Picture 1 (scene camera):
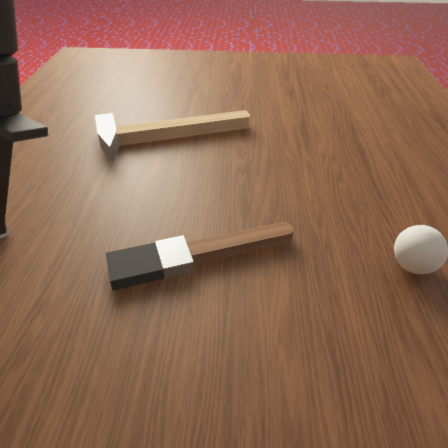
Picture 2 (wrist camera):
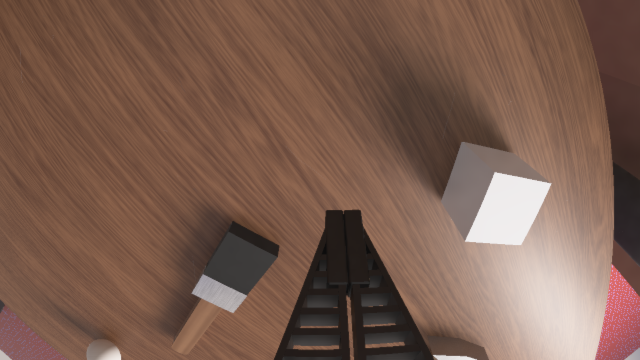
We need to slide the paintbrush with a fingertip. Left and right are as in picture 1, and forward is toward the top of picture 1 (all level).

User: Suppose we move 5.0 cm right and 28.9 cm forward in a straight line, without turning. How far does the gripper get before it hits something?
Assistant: All the way
